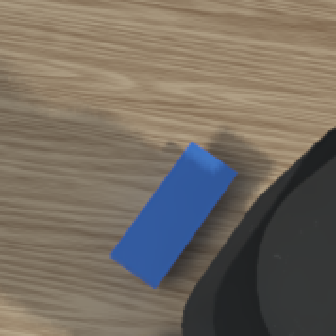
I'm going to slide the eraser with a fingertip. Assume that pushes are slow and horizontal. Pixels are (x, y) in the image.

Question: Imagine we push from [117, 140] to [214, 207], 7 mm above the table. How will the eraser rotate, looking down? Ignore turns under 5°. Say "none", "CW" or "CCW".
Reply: CW

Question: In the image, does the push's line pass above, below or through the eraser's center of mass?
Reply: Above it

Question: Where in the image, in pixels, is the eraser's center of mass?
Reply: [172, 216]
